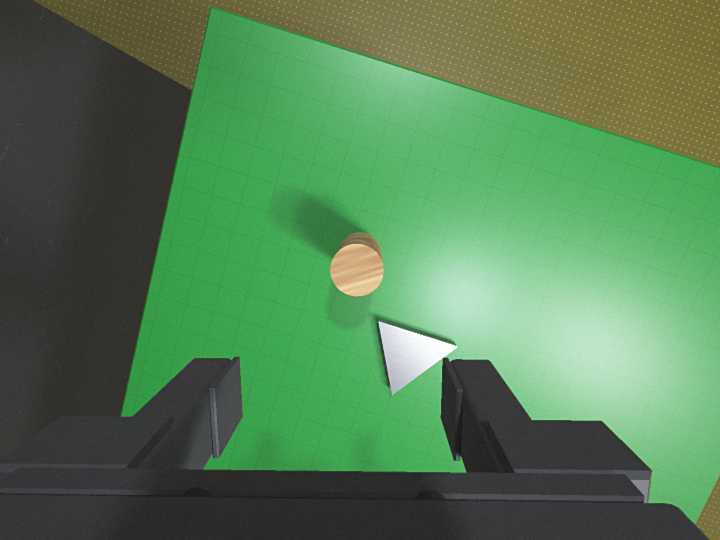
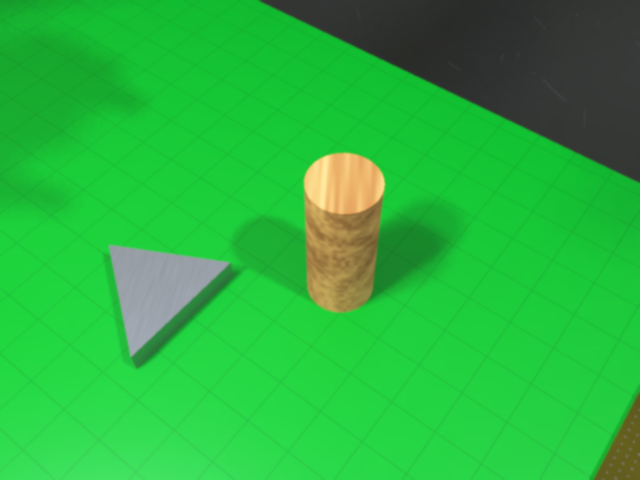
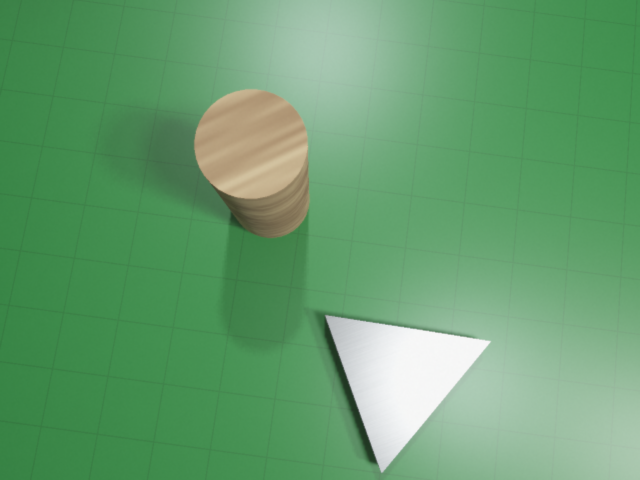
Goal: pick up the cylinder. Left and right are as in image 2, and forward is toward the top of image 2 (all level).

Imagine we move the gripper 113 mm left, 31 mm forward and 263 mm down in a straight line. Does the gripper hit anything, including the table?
Yes.
